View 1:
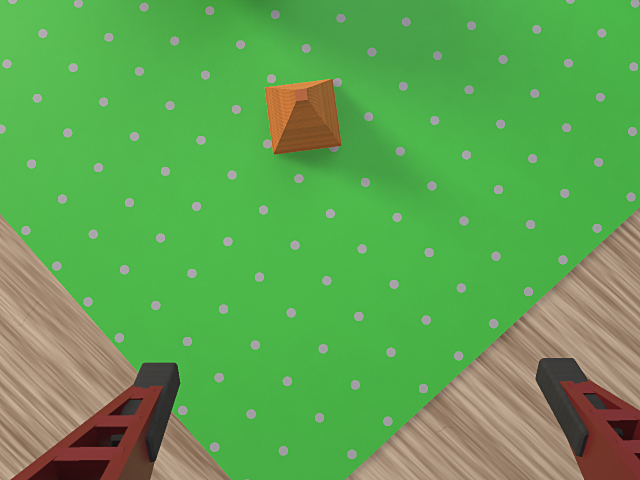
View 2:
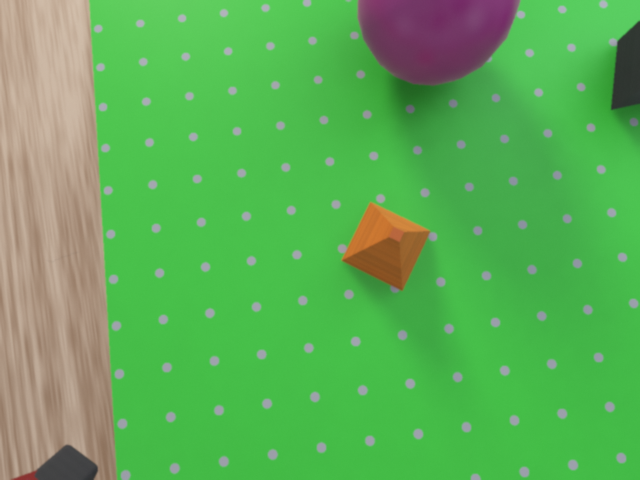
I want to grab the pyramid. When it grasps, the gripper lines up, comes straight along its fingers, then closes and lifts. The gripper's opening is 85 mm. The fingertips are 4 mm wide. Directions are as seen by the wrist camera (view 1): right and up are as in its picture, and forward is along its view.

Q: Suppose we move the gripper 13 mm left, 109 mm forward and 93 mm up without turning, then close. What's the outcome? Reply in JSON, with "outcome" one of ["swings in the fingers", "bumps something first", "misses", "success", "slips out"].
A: {"outcome": "success"}

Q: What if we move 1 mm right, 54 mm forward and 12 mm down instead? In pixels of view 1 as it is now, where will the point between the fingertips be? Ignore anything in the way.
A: (349, 367)

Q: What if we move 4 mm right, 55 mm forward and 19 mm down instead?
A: (358, 386)

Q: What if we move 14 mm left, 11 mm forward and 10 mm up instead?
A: (302, 323)

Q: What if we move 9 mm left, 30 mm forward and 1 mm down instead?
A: (321, 348)
